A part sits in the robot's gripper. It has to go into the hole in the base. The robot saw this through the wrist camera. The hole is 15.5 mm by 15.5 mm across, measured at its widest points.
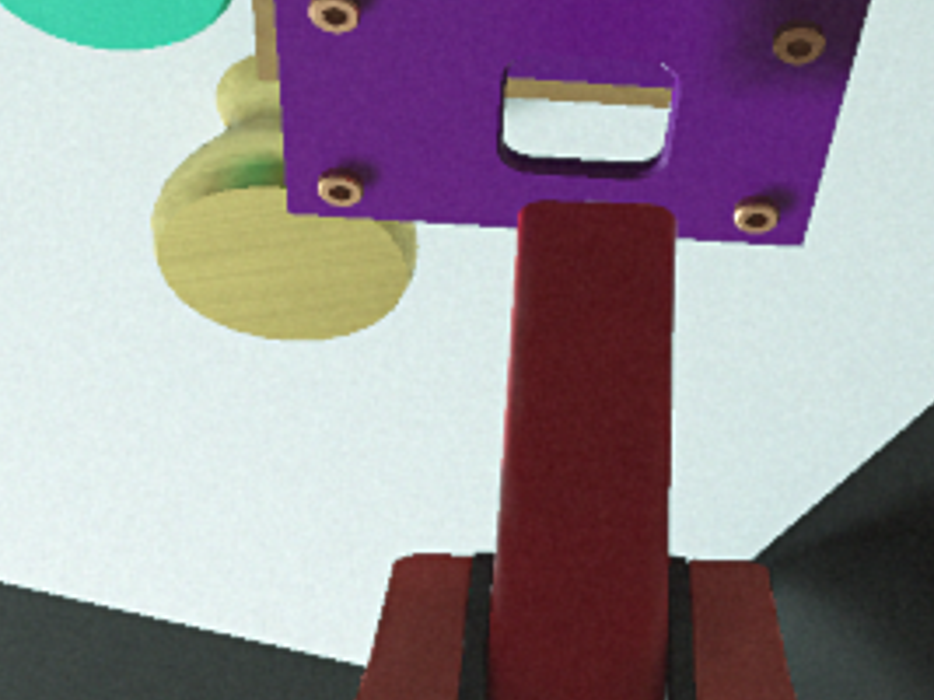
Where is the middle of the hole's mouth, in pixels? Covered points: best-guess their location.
[586, 119]
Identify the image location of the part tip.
[596, 248]
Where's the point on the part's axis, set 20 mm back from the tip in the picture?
[588, 427]
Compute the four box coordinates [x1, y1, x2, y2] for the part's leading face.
[525, 199, 670, 295]
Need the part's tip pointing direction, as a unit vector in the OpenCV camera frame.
[0.05, -0.88, 0.48]
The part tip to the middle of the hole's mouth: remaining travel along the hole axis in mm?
12.9 mm
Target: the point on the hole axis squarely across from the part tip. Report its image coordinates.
[583, 230]
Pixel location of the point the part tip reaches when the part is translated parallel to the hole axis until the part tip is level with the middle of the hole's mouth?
[599, 138]
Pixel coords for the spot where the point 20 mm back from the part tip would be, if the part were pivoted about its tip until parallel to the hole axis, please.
[591, 432]
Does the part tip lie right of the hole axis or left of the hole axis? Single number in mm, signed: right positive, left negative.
1.2
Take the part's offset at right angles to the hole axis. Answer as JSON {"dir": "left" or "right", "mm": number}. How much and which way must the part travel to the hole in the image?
{"dir": "left", "mm": 1.2}
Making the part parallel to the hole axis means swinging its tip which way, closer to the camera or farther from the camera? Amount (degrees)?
1.8° closer
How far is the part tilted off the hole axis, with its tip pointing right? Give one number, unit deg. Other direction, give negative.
1.0
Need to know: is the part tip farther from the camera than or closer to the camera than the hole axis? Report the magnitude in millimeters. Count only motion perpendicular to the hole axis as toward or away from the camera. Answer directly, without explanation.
2.7 mm farther
